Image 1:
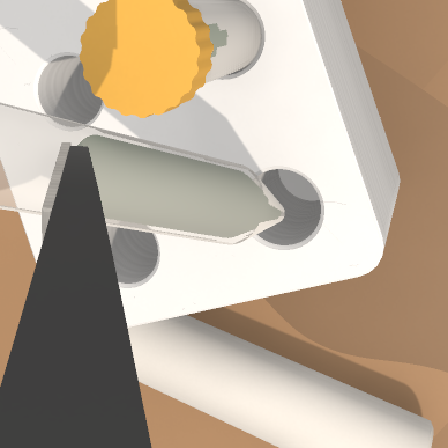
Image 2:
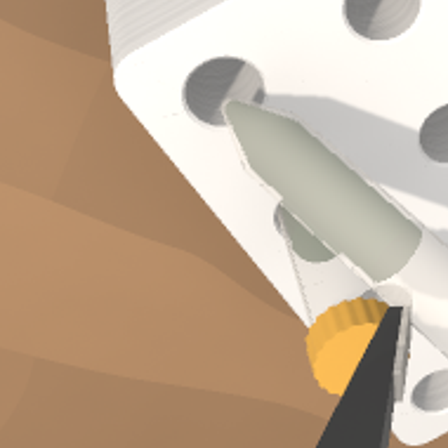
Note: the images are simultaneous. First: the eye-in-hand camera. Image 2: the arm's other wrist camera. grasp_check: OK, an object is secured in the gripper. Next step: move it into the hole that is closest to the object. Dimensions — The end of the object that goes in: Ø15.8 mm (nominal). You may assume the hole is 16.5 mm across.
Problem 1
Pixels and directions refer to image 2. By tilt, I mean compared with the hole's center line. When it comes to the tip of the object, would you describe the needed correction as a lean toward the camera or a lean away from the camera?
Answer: Away
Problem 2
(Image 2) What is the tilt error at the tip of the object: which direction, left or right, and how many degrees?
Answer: Left, 27°
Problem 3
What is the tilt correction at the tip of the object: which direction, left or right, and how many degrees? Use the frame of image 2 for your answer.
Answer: Right, 27°
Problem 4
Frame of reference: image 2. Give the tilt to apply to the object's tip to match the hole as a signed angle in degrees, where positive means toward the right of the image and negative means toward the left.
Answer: +27°
